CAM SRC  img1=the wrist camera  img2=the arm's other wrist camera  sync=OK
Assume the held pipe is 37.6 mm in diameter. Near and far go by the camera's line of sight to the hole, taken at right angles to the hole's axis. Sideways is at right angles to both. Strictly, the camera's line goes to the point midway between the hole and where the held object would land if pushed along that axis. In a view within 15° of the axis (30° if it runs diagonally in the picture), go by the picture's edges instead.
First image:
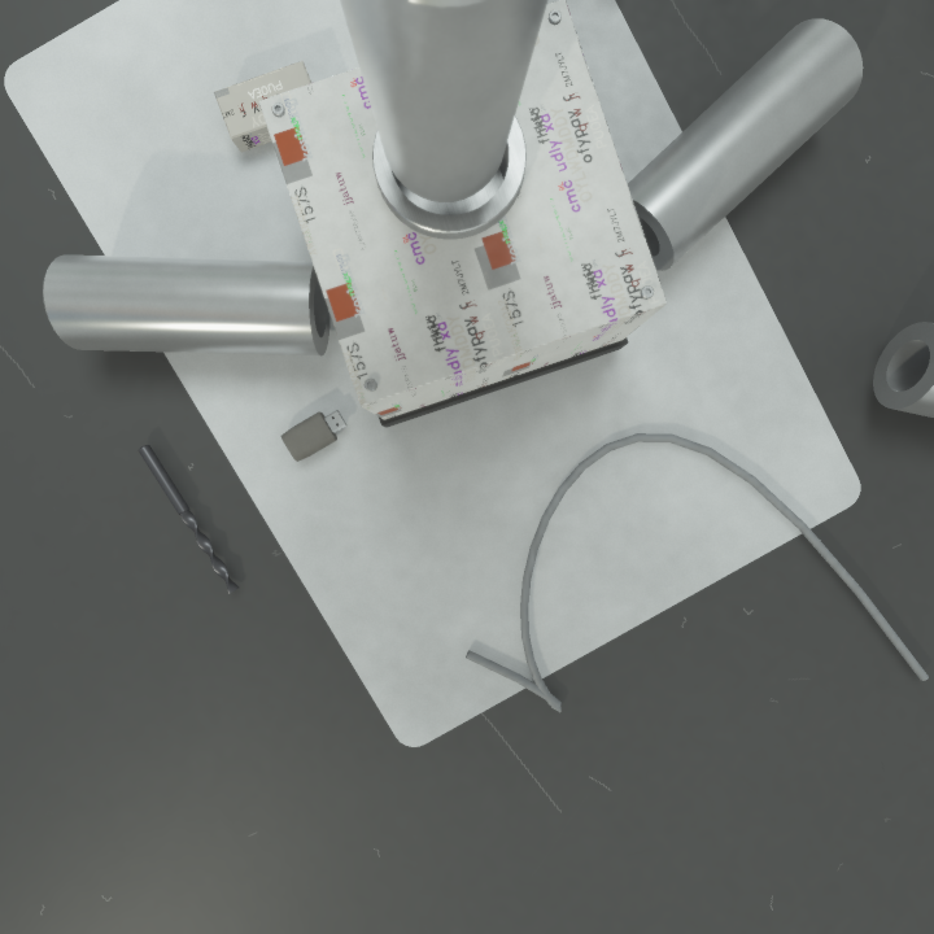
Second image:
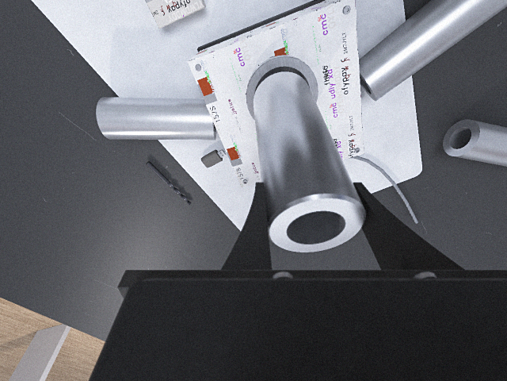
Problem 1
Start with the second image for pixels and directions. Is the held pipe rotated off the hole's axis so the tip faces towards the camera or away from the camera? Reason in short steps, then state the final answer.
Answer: If it were straight, the held pipe would be seen about 18° from end-on
It's seen about 28° from end-on
Its tail end leans 28 - 18 = 10° away from the camera, so its tip points towards the camera
Answer: towards
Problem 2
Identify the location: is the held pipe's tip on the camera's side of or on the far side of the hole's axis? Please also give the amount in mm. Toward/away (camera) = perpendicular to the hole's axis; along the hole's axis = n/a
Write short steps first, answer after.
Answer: The second image: tip at (281, 101), hole at (281, 97)
The first image: tip at (444, 136), hole at (449, 155)
Let g be the gap along the axis, d the offset away from the second image's camera, and s the offset to the right in the second image
s ≈ -1.0 mm
In the second image it looks 2.3 mm out along the axis: 0.29 g + 0.96 d + 0.01 s = 2.3
In the first image it looks 5.1 mm out along the axis: 0.48 g - 0.81 d + 0.33 s = 5.1
Solving: g = 10.2 mm, d = -0.7 mm
Answer: camera's side, 0.7 mm
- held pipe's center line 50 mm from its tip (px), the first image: (444, 47)
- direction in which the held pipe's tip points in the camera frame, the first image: [-0.04, -0.19, 0.98]
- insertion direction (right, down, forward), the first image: [0.00, 0.00, 1.00]
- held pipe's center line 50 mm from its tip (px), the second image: (294, 148)
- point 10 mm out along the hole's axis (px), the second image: (283, 101)
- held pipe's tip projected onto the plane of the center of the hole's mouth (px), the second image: (280, 97)
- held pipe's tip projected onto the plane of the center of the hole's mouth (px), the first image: (445, 154)
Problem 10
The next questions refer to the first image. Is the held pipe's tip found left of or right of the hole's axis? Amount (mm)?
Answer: left, 1.2 mm
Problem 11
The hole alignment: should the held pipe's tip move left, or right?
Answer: right
